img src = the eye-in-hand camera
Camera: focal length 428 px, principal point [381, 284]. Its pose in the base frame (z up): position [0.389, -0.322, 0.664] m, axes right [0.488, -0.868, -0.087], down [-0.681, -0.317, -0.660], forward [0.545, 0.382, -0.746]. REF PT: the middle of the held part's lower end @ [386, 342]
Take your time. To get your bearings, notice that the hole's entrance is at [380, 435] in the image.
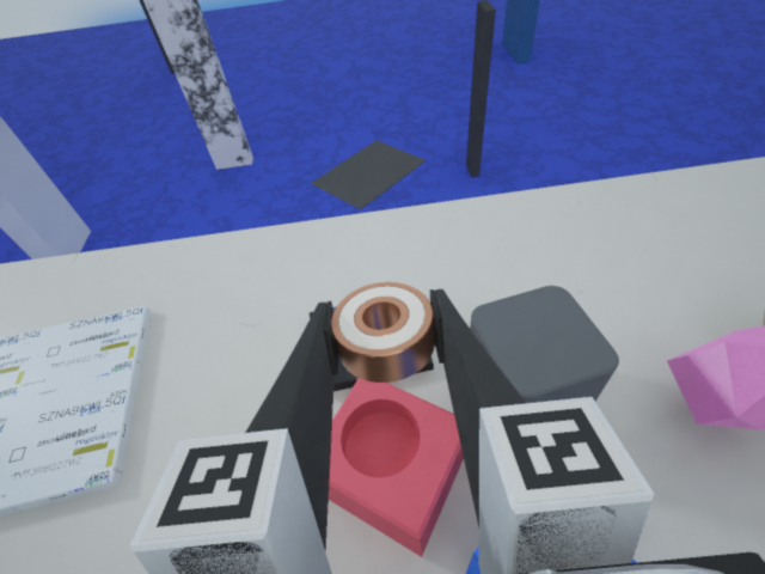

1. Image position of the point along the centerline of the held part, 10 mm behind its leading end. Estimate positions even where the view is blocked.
[382, 319]
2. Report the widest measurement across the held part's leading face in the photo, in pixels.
97
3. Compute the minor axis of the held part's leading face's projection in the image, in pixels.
74
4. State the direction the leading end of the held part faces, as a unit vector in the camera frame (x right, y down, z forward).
[0.13, 0.74, 0.66]
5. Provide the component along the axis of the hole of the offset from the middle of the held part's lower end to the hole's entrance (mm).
49
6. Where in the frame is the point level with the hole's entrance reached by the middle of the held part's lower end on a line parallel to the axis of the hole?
[396, 414]
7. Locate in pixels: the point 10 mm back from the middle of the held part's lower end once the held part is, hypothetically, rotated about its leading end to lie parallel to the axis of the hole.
[383, 322]
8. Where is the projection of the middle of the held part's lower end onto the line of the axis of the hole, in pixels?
[364, 367]
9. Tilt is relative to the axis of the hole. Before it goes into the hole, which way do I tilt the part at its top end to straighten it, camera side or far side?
Camera side
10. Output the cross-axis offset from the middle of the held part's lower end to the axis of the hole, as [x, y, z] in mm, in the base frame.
[-10.3, 1.3, 0.0]
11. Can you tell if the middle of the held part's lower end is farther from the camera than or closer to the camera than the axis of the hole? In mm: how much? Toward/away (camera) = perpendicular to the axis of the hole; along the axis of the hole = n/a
7 mm farther
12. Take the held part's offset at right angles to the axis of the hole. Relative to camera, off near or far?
Far
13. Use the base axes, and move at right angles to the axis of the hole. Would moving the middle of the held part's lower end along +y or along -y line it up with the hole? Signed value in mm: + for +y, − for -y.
1
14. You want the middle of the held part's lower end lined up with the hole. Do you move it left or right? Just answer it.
left
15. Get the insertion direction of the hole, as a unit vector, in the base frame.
[0.00, 0.00, -1.00]
